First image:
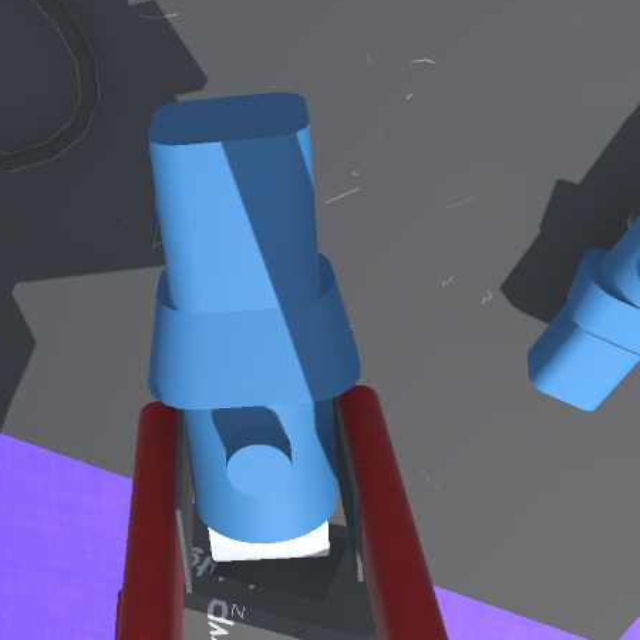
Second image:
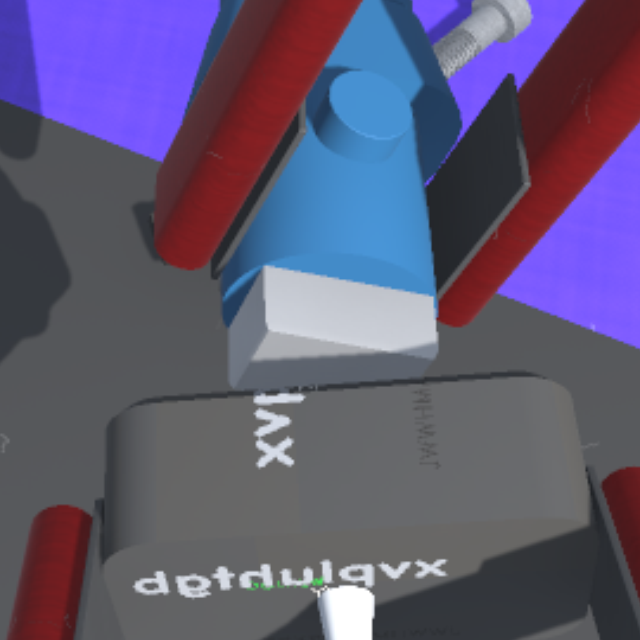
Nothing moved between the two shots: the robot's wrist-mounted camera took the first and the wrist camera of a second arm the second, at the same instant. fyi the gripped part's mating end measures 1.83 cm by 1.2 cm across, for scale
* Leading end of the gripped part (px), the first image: [270, 533]
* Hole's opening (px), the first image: [277, 555]
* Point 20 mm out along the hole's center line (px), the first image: [264, 458]
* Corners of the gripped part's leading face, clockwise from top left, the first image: [217, 511], [321, 506], [326, 556], [216, 561]
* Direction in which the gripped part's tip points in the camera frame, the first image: [0.11, 0.91, 0.40]
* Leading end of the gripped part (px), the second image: [332, 374]
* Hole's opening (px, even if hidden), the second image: [333, 448]
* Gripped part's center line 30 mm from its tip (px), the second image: [321, 148]
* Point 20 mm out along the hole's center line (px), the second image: [320, 286]
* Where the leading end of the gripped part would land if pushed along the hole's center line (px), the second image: [337, 435]
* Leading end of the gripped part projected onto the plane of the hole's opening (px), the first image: [274, 566]

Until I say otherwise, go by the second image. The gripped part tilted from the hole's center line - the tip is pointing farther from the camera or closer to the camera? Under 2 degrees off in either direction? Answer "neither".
neither

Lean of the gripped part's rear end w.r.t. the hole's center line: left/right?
Right

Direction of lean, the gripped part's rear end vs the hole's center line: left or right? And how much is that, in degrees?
Right, 2 degrees

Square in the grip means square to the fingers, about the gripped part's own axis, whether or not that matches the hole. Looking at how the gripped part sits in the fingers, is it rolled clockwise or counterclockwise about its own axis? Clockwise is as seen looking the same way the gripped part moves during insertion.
Clockwise

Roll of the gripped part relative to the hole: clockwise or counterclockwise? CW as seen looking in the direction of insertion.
Counterclockwise

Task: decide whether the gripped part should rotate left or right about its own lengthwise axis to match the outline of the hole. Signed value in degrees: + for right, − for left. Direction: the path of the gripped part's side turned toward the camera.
-23

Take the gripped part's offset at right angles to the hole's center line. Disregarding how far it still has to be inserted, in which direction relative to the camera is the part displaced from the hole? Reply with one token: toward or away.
toward

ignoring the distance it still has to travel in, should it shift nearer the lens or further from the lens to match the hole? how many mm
further from the lens, 2.5 mm

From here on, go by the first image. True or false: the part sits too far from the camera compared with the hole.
False

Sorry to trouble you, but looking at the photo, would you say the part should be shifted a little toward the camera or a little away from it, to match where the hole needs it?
away
